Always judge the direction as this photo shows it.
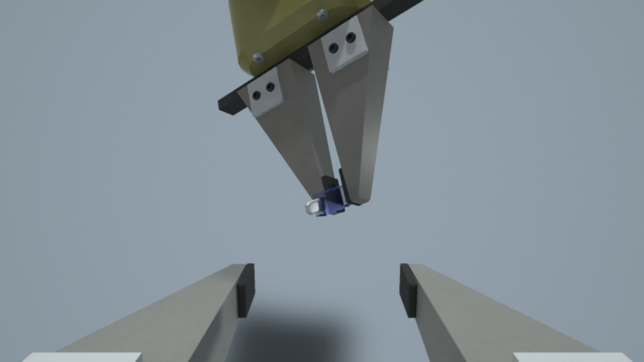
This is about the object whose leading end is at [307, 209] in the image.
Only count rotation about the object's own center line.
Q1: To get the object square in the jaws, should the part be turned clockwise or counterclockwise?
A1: counterclockwise
